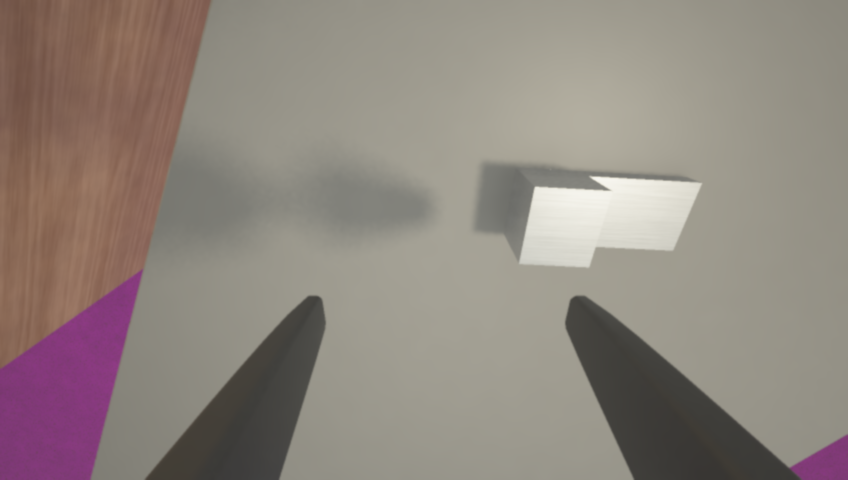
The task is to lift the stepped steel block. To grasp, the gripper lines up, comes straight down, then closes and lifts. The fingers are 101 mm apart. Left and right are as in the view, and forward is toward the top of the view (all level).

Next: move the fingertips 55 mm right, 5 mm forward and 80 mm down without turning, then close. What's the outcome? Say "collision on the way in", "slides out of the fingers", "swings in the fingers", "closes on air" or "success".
success
